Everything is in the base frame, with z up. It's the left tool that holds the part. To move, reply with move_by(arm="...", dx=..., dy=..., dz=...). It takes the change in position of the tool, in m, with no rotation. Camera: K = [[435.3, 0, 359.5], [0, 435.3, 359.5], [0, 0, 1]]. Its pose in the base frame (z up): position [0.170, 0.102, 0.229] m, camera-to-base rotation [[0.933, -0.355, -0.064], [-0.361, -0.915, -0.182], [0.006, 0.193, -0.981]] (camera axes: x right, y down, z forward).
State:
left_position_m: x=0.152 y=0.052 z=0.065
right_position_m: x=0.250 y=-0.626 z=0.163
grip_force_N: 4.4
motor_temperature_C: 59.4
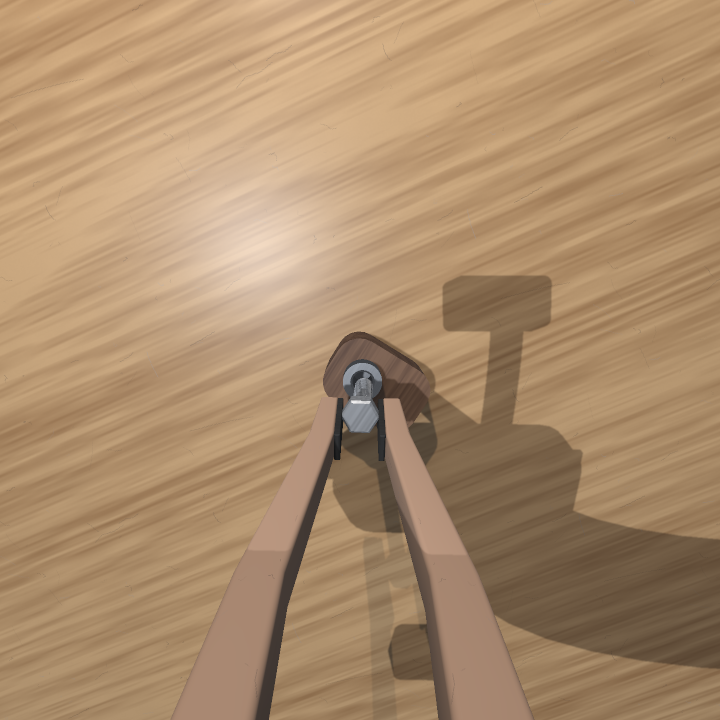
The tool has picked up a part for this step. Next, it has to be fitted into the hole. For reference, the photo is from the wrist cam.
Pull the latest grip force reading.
4.4 N
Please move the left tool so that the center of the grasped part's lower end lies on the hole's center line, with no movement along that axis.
move_by(arm="left", dx=0.000, dy=0.000, dz=0.000)
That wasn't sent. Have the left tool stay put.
move_by(arm="left", dx=0.000, dy=0.000, dz=0.000)
